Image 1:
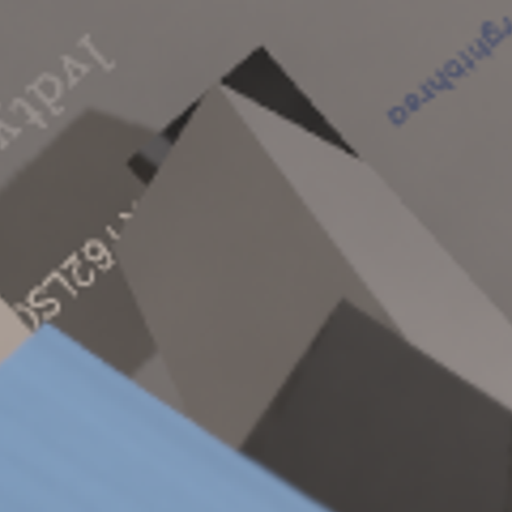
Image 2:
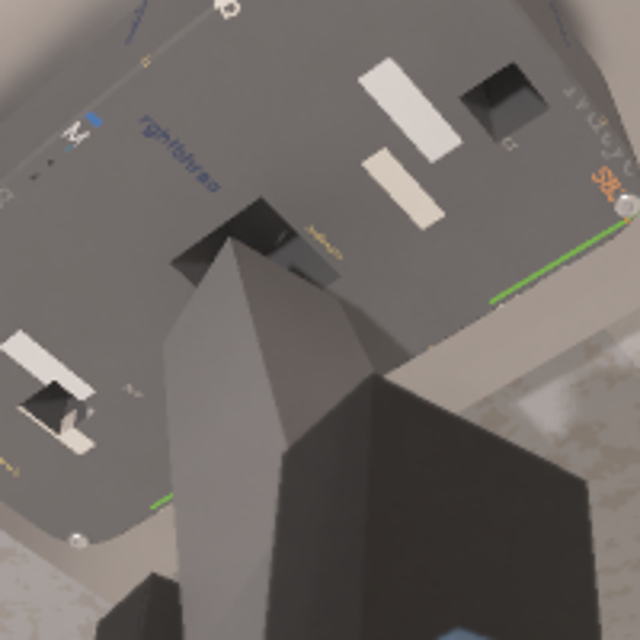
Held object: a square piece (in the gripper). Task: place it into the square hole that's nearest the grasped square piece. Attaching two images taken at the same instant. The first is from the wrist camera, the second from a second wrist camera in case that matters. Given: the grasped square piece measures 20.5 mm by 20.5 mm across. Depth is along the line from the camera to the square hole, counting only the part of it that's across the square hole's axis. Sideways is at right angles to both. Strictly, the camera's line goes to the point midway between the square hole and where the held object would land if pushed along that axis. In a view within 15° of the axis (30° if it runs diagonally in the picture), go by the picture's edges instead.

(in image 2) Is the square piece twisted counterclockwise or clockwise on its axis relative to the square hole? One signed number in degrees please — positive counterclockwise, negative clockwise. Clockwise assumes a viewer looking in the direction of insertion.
16
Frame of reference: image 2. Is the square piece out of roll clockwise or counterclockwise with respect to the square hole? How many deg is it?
counterclockwise, 16°
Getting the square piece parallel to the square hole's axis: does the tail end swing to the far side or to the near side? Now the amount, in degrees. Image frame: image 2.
far side, 21°
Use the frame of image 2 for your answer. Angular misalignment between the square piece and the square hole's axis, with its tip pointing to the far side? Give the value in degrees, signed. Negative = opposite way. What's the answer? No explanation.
21
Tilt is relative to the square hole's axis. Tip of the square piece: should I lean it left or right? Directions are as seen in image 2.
Right.
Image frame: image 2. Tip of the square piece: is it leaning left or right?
Left.
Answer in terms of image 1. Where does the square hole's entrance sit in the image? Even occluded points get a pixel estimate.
[252, 172]
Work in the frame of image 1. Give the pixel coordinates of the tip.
[242, 205]
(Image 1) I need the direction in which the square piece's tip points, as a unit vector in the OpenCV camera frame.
[-0.45, -0.37, 0.81]
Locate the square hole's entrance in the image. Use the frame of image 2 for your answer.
[255, 269]
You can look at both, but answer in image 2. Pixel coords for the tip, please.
[250, 320]
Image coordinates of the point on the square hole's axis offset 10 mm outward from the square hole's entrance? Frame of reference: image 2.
[251, 306]
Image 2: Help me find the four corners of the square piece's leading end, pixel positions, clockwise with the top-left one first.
[229, 236], [337, 298], [270, 401], [163, 343]
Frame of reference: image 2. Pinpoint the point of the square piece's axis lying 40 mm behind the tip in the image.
[277, 422]
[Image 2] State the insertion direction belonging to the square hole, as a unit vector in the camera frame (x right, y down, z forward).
[-0.06, -0.64, 0.76]
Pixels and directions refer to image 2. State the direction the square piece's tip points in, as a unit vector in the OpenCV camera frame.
[-0.24, -0.35, 0.91]
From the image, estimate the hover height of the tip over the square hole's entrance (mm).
14 mm
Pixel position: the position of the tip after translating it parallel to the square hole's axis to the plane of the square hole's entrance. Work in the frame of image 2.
[255, 269]
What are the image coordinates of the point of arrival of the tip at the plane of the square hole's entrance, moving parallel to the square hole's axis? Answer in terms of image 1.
[252, 172]
